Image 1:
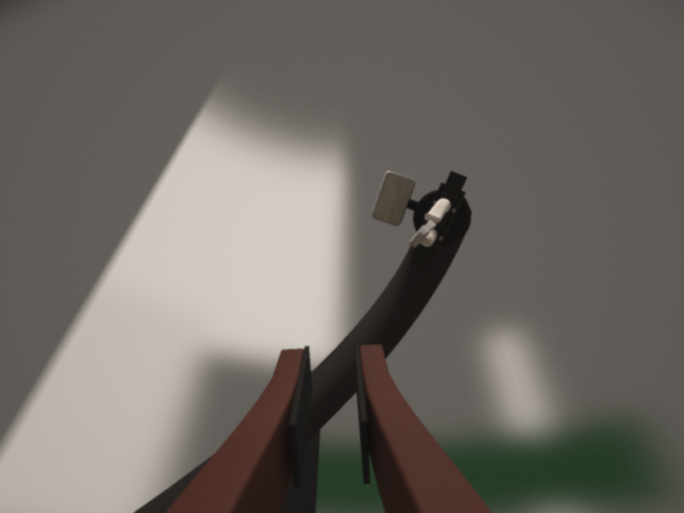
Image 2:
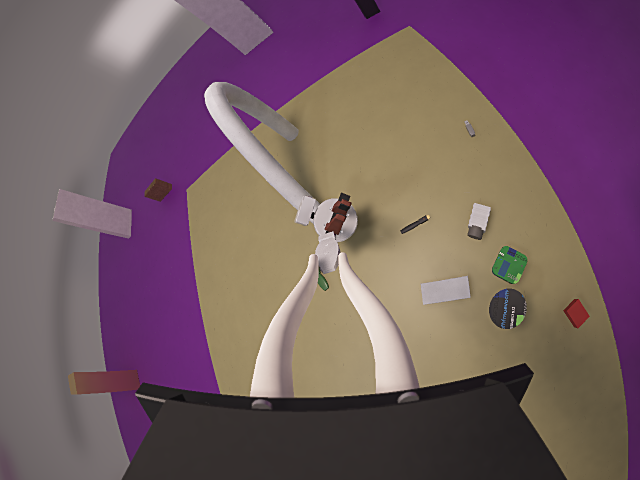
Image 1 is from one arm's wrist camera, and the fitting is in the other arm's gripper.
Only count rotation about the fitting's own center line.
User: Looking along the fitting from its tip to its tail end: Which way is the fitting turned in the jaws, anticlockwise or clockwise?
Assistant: Clockwise
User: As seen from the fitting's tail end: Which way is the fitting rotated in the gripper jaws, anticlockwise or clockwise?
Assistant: Anticlockwise
